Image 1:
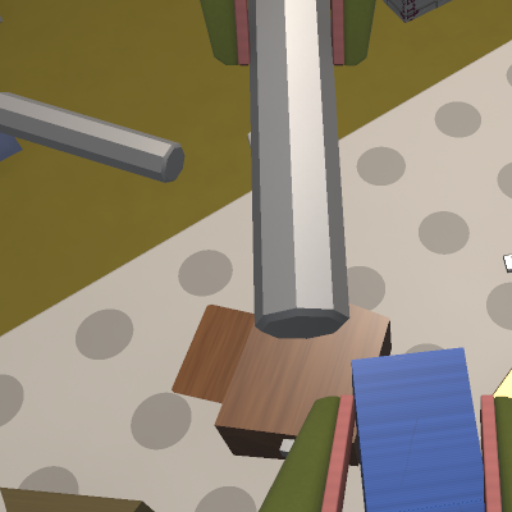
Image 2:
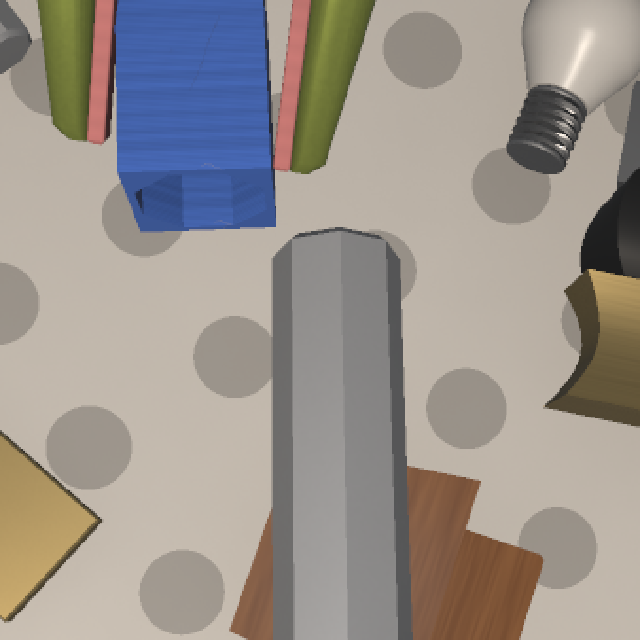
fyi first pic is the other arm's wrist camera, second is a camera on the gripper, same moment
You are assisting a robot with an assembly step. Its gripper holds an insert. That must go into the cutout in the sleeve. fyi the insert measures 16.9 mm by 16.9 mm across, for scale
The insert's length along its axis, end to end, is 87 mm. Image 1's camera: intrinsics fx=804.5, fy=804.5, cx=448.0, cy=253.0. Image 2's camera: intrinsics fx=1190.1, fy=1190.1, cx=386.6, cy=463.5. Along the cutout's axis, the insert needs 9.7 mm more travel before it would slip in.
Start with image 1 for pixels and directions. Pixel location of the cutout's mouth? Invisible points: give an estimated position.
[405, 369]

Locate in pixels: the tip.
[302, 328]

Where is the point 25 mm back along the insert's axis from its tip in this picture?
[297, 210]

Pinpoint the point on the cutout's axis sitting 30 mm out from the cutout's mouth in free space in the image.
[387, 232]

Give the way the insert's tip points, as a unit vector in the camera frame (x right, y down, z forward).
[0.11, 0.93, -0.36]

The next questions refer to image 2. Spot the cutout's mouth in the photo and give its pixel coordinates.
[202, 201]

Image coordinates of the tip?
[336, 251]

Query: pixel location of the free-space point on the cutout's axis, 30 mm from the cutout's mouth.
[208, 401]

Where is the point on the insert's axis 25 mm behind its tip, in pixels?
[339, 420]

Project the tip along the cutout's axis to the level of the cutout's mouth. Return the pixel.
[332, 187]

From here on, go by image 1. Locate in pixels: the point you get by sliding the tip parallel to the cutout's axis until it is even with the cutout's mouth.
[306, 376]

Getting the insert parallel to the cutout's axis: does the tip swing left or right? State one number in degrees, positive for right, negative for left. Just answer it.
+2

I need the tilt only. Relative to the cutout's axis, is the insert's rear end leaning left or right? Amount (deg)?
2° right

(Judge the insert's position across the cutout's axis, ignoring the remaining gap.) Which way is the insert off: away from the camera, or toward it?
toward

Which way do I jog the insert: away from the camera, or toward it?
away

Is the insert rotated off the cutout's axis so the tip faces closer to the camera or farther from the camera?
farther

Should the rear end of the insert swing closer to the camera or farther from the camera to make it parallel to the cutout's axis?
farther

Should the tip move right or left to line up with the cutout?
right

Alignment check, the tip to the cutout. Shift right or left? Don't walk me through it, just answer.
right
